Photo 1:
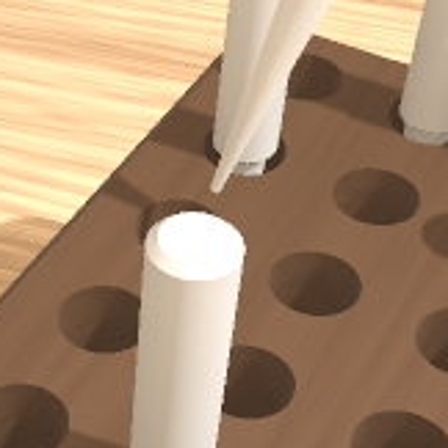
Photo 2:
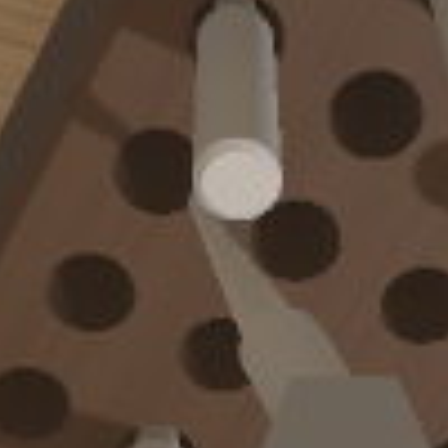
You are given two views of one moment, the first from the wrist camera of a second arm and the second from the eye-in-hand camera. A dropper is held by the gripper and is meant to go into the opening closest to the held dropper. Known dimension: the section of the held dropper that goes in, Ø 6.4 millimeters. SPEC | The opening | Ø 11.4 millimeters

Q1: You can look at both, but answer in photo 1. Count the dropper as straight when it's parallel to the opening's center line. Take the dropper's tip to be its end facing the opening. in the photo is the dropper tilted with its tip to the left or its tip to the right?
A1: left

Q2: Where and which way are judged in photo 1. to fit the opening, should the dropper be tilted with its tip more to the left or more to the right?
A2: right

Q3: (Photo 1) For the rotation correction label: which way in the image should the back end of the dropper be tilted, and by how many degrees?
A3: Left, 15°

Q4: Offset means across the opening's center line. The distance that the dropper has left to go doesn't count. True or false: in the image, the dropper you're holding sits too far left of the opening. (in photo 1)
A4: False

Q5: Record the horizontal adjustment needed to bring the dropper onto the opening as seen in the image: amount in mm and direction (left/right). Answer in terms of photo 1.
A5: 4 mm left

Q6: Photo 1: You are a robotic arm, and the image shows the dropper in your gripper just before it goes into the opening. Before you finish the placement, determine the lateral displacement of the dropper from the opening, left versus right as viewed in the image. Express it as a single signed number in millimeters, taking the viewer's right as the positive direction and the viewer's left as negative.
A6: +4 mm

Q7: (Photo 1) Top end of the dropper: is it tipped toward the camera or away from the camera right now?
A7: away

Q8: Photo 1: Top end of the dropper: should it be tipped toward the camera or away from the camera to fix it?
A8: toward
